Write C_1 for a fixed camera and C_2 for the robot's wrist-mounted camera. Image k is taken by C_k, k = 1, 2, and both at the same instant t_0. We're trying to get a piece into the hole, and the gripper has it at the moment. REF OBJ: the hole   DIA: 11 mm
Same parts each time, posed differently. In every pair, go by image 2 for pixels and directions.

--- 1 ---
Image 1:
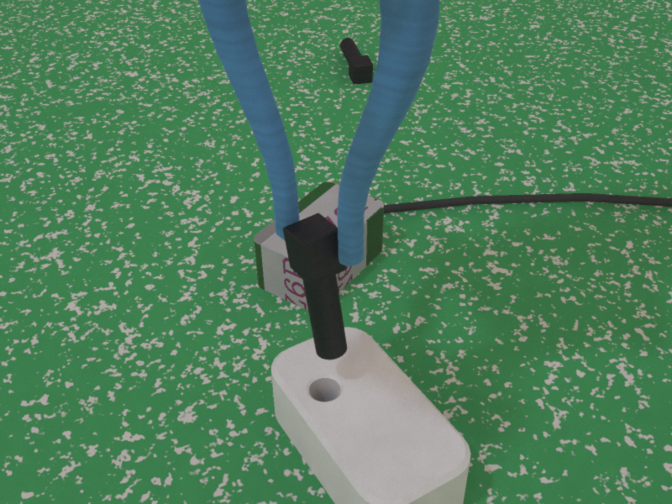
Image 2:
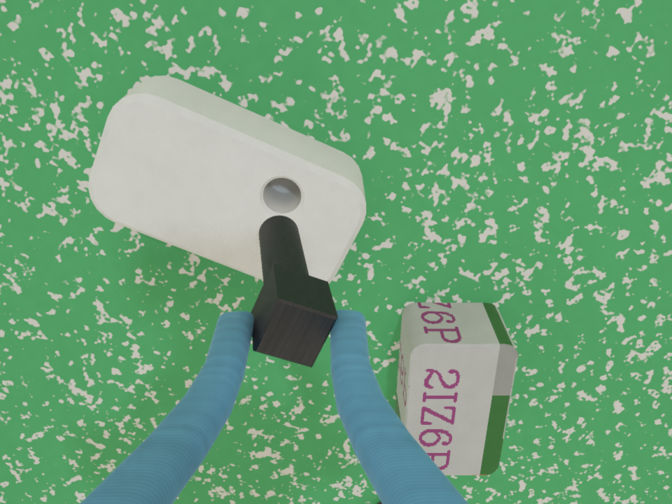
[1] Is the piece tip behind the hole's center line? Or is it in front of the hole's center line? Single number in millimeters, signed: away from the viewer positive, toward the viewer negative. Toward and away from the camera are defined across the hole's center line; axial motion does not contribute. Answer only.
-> +4.3
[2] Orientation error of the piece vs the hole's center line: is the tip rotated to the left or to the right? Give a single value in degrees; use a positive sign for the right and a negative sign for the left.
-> -8
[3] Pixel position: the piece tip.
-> (278, 233)

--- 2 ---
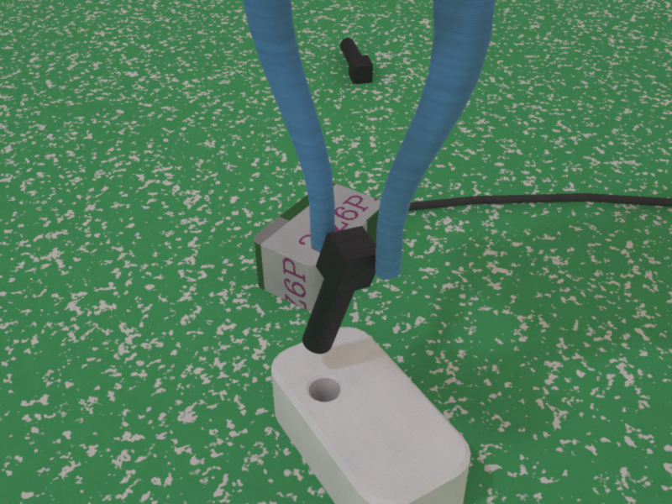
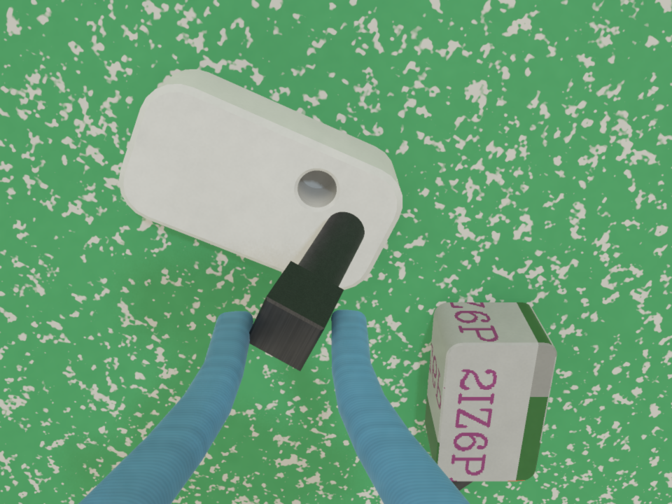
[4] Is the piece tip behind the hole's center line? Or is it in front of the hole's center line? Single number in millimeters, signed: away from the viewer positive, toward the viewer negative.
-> +6.6
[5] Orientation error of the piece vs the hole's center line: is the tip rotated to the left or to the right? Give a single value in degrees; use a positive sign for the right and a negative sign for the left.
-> +16
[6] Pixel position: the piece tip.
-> (344, 230)

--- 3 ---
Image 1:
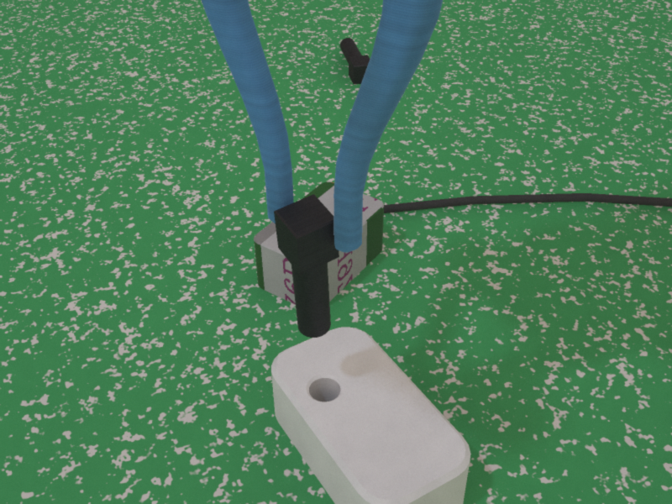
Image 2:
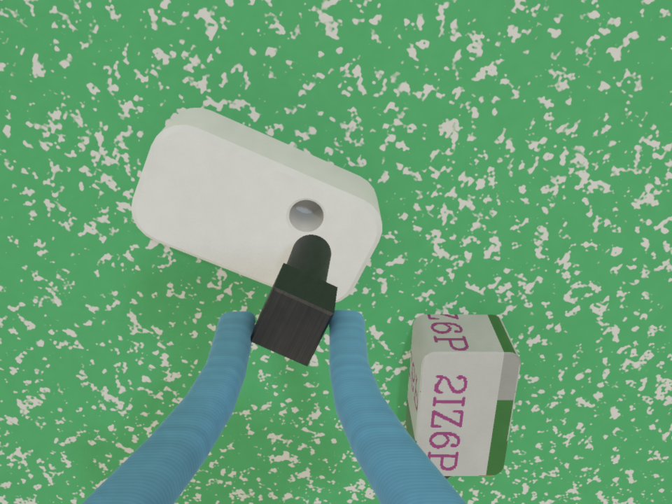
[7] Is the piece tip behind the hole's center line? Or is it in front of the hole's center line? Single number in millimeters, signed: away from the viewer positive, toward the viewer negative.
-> -1.8
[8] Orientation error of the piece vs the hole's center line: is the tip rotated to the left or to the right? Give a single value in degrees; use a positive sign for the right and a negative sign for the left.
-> +4
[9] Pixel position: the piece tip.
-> (311, 253)

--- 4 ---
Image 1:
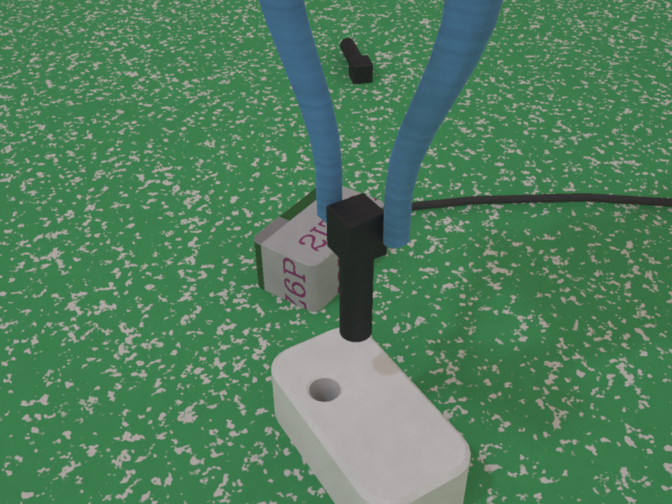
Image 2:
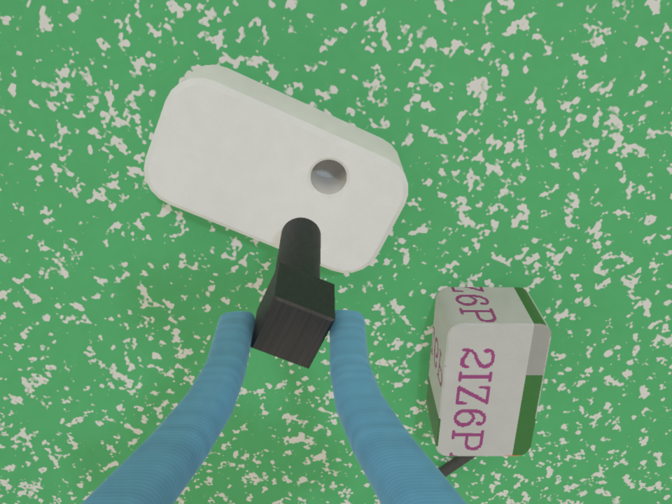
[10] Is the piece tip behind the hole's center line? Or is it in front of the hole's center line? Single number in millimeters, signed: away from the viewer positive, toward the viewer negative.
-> +8.2
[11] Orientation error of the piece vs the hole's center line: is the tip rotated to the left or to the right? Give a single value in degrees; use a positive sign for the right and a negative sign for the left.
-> 0
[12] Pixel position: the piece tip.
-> (301, 235)

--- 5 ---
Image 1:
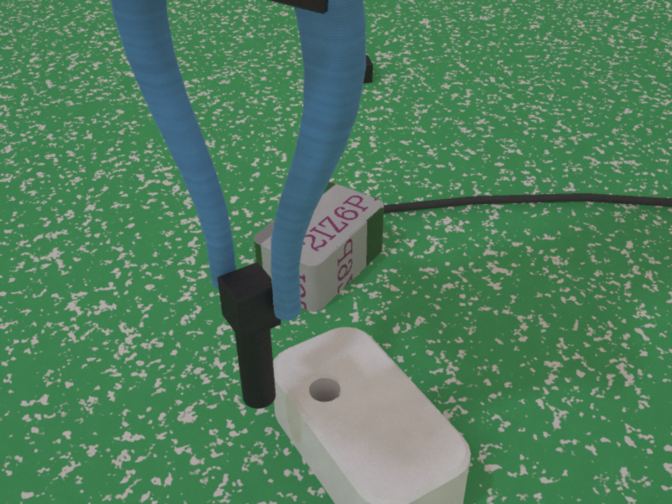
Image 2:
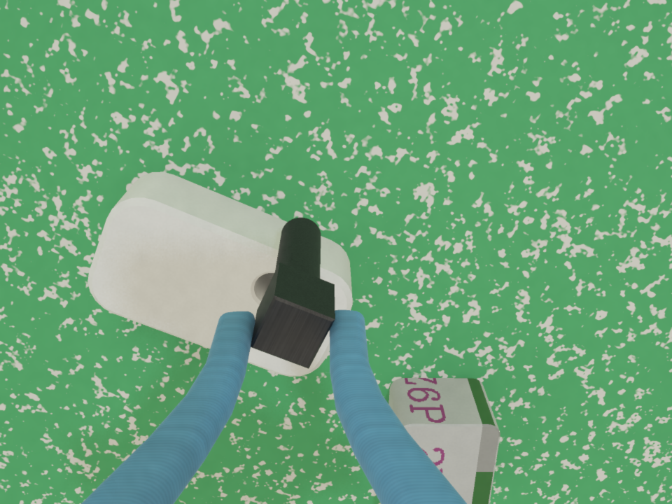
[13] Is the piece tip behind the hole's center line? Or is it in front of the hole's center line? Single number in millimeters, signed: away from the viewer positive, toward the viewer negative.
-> -24.0
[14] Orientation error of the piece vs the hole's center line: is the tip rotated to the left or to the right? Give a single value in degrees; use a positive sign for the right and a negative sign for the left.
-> 0
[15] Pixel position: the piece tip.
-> (301, 235)
